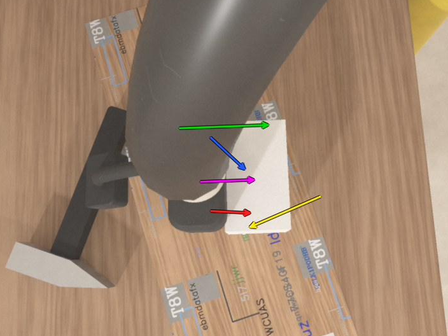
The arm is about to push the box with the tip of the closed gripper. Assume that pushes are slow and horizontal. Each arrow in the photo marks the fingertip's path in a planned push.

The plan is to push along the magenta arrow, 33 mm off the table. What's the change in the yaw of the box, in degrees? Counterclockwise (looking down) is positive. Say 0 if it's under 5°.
0
